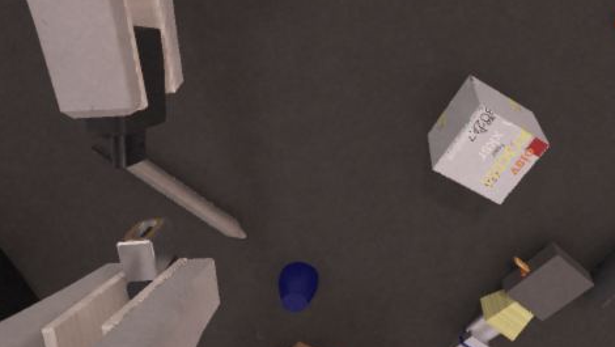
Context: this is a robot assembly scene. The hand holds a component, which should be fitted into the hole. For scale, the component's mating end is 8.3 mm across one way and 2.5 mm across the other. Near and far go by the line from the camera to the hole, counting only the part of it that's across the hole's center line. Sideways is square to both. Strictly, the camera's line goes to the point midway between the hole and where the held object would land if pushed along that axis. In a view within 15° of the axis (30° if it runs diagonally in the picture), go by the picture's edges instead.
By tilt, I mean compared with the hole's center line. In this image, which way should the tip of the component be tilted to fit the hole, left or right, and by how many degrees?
Right, 7.4 degrees
